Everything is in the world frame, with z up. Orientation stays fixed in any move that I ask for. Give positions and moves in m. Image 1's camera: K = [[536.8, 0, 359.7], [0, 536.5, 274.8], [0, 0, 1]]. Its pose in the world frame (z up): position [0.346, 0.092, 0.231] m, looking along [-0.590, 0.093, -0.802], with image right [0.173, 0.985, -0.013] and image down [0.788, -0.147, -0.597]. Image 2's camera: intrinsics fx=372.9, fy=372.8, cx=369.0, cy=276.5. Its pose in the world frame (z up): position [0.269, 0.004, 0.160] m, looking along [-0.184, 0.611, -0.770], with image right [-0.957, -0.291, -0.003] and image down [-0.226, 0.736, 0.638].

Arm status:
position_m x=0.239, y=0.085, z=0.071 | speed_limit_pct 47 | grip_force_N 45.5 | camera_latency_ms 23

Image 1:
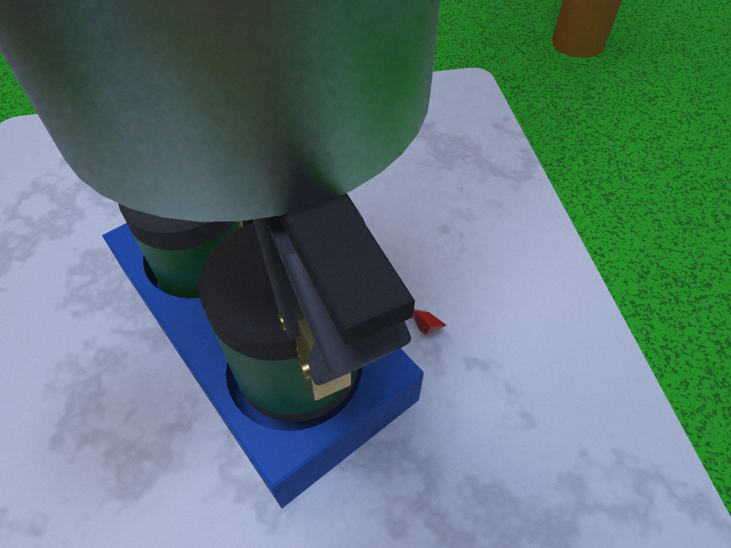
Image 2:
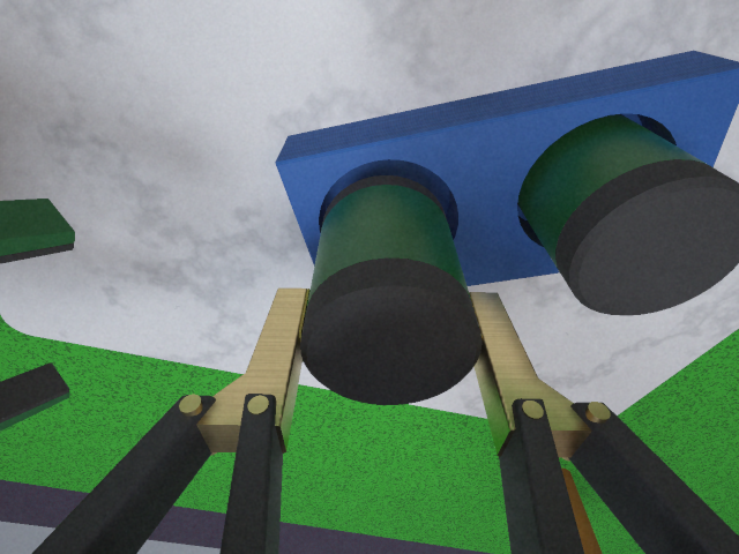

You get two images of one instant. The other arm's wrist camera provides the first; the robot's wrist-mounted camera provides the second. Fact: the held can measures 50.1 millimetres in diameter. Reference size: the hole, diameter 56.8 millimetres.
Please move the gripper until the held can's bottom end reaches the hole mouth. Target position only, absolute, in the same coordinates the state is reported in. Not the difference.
x=0.238, y=0.083, z=0.070
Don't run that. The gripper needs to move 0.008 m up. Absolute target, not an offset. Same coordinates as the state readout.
x=0.239, y=0.085, z=0.079
